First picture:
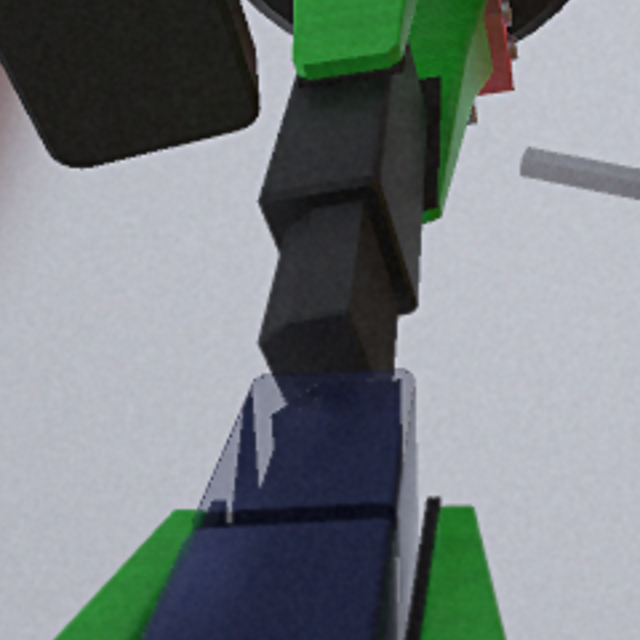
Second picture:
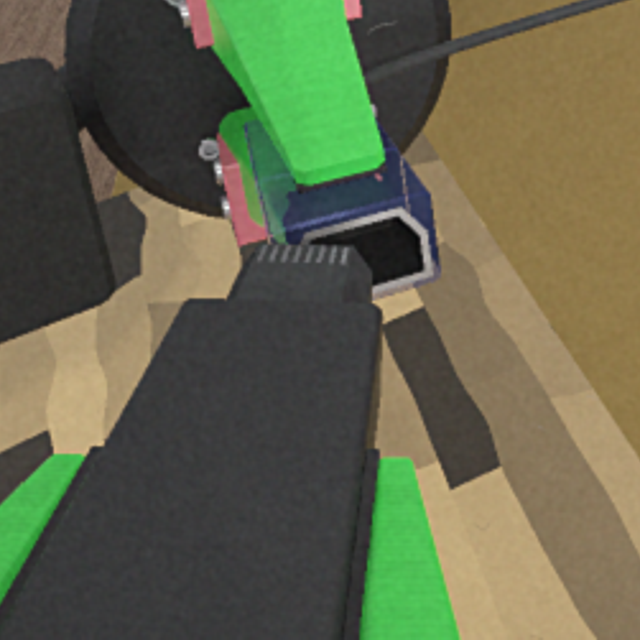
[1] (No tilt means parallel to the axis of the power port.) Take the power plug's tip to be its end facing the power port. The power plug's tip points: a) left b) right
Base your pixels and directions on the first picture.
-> b
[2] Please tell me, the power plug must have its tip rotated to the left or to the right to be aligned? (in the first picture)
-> To the left.
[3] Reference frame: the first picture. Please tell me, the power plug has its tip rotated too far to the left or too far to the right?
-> Too far to the right.
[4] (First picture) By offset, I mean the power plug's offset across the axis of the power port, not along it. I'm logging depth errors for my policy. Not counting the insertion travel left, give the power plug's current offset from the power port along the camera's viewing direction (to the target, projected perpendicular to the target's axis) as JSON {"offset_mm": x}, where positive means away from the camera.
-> {"offset_mm": -5.8}
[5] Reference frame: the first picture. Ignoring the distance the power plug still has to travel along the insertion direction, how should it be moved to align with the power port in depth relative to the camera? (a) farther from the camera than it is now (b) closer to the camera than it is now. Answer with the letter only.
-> a
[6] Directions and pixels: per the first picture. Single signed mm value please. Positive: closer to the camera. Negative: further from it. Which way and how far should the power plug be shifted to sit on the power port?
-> -5.8
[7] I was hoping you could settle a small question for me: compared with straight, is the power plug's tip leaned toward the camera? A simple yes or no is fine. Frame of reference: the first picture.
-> No
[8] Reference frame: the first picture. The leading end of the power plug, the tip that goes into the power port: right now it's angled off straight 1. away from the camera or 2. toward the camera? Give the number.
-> 1
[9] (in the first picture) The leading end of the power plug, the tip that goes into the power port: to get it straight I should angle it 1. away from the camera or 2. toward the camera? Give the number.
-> 2
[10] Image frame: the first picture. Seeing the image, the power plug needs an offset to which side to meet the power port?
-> The right
